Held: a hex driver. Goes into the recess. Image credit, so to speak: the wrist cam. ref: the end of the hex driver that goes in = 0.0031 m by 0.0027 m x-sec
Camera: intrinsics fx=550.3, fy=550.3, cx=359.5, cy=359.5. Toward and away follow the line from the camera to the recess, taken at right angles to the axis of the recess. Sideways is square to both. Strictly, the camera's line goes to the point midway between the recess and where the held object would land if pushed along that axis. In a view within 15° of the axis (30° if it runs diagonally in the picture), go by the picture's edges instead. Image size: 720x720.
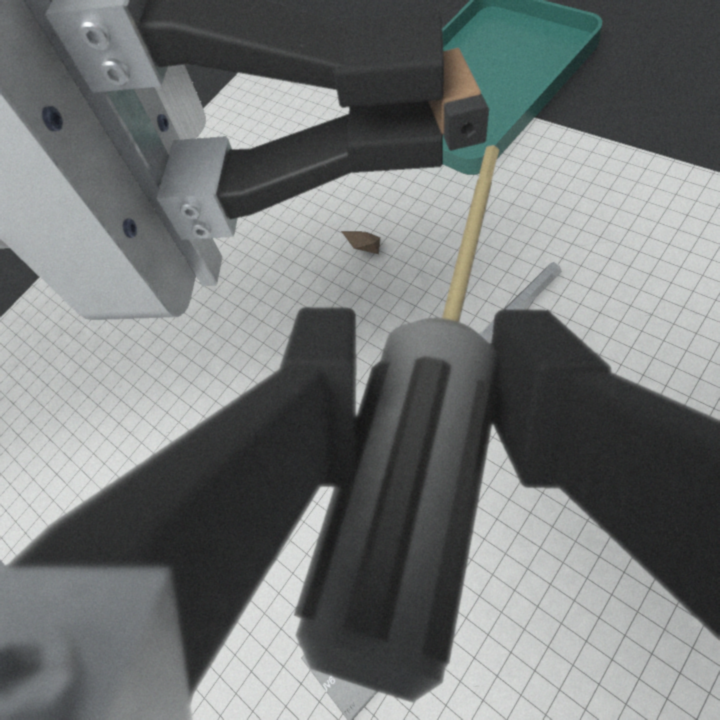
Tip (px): (492,150)
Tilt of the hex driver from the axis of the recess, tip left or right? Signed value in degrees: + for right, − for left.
24
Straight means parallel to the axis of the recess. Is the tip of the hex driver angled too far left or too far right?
Too far right
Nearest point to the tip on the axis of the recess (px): (483,162)
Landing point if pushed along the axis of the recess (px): (476,118)
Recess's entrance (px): (468,129)
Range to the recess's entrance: 13.7 cm
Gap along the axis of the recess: 10.9 mm
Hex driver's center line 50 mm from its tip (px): (444,343)
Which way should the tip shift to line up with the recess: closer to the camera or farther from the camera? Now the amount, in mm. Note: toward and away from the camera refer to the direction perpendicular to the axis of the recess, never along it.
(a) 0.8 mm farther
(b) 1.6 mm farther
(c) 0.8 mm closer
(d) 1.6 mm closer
b
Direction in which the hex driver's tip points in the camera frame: [0.27, -0.83, 0.48]
